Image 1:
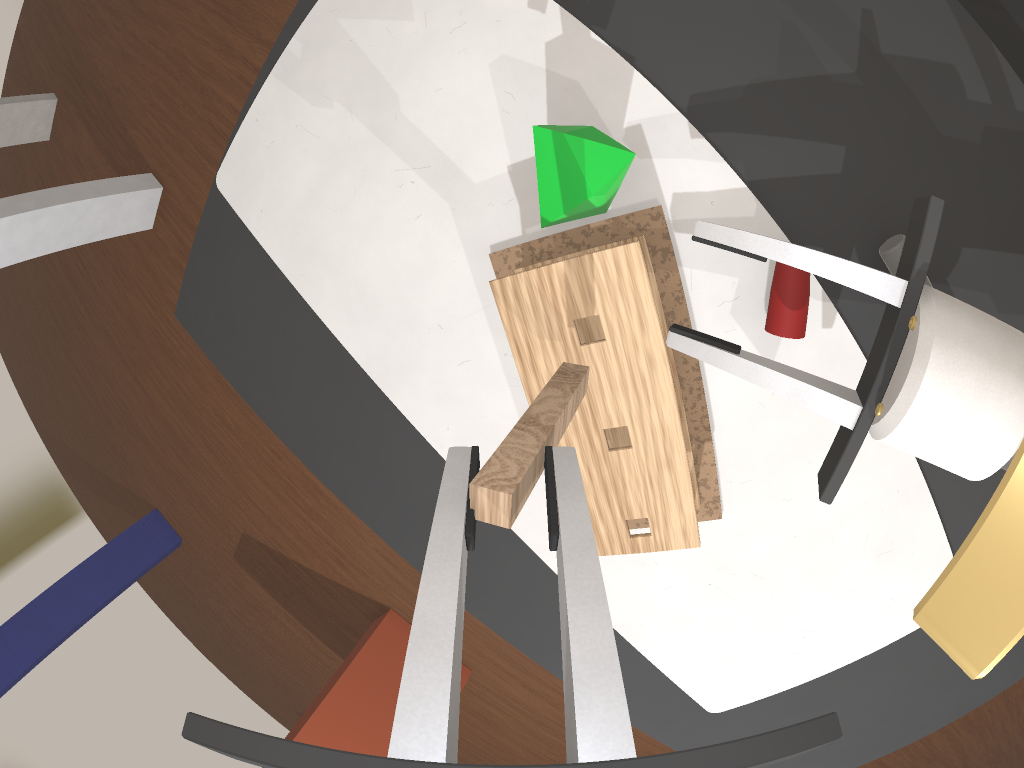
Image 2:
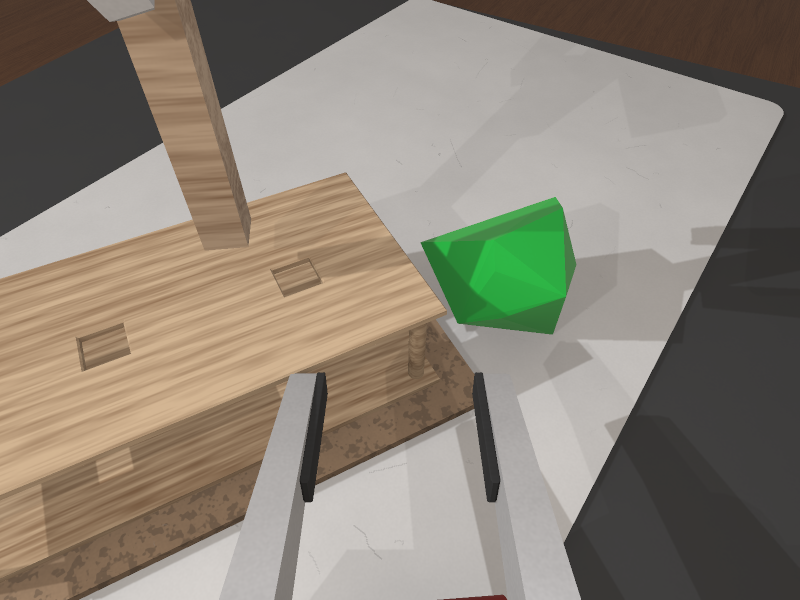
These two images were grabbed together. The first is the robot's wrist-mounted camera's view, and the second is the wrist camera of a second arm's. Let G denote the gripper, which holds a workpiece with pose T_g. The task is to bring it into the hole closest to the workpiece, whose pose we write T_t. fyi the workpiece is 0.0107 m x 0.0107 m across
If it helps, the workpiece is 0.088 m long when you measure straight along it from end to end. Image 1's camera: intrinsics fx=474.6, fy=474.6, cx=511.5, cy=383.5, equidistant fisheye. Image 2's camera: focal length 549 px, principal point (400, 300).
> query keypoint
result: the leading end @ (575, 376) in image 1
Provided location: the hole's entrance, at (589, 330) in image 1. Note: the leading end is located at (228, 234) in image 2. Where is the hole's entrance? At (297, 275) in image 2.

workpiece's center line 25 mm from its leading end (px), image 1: (559, 401)
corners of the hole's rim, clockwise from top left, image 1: (573, 320), (598, 315), (605, 340), (580, 345)
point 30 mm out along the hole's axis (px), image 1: (574, 352)
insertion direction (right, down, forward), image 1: [0.32, -0.36, 0.87]
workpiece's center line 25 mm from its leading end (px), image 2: (200, 149)
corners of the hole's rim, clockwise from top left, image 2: (271, 269), (308, 256), (322, 281), (285, 295)
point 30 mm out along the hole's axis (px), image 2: (279, 189)
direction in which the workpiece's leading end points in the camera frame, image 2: [0.01, 0.66, 0.75]
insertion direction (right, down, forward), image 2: [0.00, 0.64, 0.77]
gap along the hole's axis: 16.0 mm
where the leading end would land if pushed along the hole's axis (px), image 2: (242, 276)
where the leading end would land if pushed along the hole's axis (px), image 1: (582, 363)

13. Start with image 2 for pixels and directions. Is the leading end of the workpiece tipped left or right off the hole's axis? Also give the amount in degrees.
0 degrees

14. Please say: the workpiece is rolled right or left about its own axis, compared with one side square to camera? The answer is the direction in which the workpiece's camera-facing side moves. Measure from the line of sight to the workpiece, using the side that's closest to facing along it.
left

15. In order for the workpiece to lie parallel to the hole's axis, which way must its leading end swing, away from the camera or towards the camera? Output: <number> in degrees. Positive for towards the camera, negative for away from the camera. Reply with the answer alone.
-1

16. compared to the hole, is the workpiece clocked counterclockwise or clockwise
clockwise

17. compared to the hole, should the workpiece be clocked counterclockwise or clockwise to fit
counterclockwise
